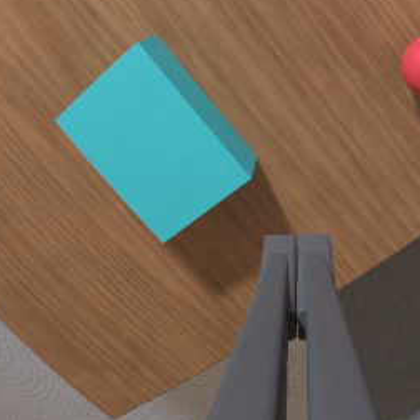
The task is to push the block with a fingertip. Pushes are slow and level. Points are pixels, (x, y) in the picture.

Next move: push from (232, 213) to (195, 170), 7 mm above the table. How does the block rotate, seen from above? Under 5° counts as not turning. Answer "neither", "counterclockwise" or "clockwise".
neither
